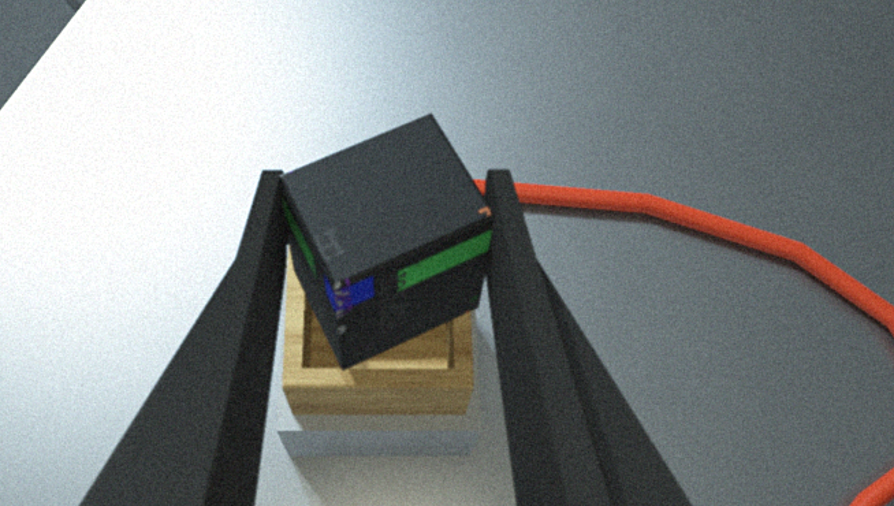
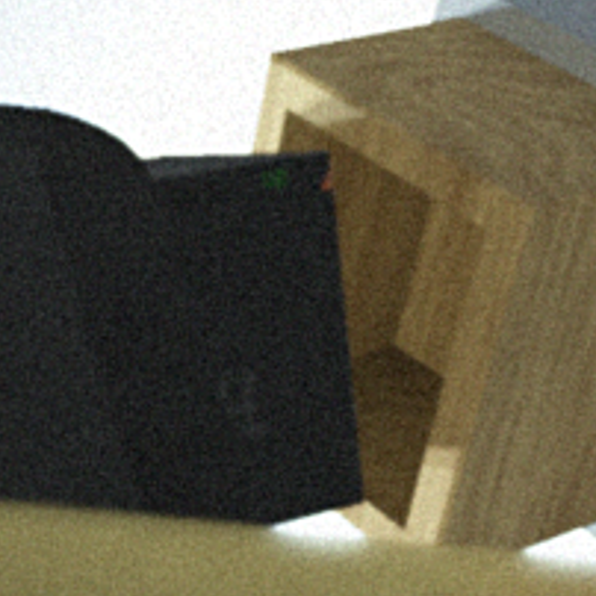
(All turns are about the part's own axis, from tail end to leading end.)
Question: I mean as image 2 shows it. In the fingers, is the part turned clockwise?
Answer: No
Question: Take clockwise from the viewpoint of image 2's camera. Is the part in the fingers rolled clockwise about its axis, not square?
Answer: No
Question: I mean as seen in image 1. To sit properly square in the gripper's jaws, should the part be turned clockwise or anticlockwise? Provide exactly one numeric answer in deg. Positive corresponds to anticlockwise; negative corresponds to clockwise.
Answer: -26
